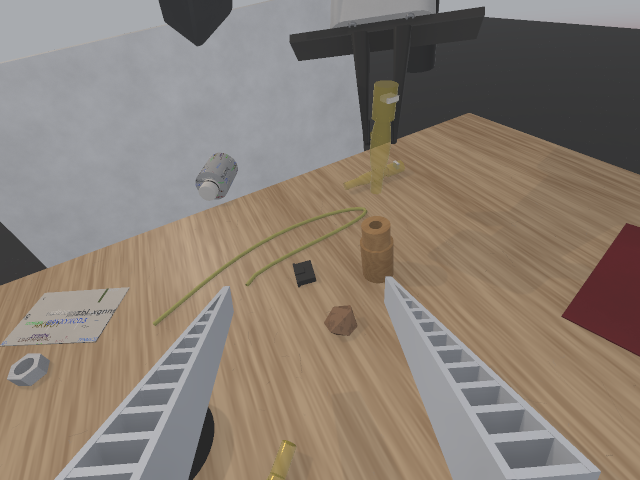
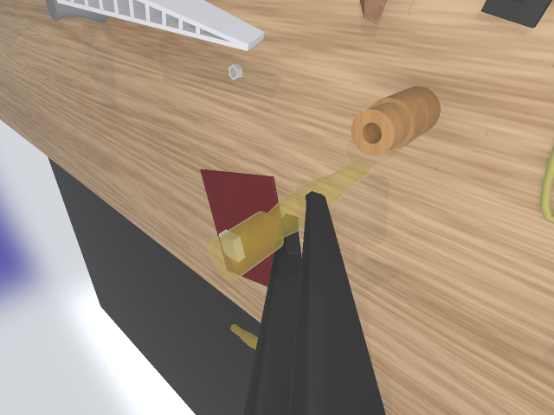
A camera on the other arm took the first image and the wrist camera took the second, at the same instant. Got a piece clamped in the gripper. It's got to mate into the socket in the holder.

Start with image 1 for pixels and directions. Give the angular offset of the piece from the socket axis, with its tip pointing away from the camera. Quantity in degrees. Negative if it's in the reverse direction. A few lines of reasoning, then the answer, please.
Tip at (375, 191)
50 mm back along its center line: (382, 118)
If it were straight, that would be at (372, 119)
The difference has a component of 0.0 px away from the camera
At about 0.68 px/mm, that's 0.0 / 0.68 = 0.0 mm
Its tail end leans asin(0.0 / 50) = 0° that way
Answer: 0

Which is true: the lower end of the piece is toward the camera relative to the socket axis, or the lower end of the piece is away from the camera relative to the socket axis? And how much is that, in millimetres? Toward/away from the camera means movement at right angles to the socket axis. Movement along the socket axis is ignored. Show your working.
Image 1: tip at (375, 191), socket at (375, 224)
Image 2: tip at (361, 167), socket at (371, 133)
Let g be the gap along the axis, d the offset away from image 1's camera, and s the offset to the right in image 1
s ≈ 1.3 mm
In image 1 it looks 23.0 mm out along the axis: 0.77 g + 0.63 d = 23.0
In image 2 it looks 10.1 mm across the axis (down is positive): 0.95 d + 0.32 s = 10.1
Solving: g = 21.5 mm, d = 10.2 mm
Answer: away, 10.2 mm

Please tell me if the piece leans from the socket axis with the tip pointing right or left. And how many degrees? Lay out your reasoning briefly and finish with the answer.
Tip at (375, 191)
50 mm back along its center line: (382, 118)
If it were straight, that would be at (372, 119)
The difference has a component of 10.3 px right
At about 1.75 px/mm, that's 10.3 / 1.75 = 5.9 mm
Its tail end leans asin(5.9 / 50) = 7° that way, so its tip points left
Answer: left, 7°

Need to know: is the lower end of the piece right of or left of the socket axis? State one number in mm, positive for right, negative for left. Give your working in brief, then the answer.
Tip at (375, 191), socket at (375, 224)
Gap along the axis ≈ 21.4 mm
Pushed straight in, it lands at (377, 215)
Its miss has a component of 1.8 px right
Scale that way ≈ 1.42 px/mm
Offset = 1.8 / 1.42 = 1.3 mm
Answer: 1.3
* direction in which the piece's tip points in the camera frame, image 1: [0.03, 0.74, 0.67]
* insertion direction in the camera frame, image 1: [0.15, 0.74, 0.65]
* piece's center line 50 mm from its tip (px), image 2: (269, 229)
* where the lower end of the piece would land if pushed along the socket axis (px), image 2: (385, 152)

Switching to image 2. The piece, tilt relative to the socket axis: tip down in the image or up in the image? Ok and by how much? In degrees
up, 2°

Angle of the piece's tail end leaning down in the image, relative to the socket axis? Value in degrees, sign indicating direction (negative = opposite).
2

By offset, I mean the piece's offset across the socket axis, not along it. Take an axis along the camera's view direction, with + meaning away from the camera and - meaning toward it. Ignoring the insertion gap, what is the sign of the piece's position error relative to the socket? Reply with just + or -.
-

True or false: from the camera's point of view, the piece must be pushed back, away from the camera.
True

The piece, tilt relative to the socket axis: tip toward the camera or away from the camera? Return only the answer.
toward

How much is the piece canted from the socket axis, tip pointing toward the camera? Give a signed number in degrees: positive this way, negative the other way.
7
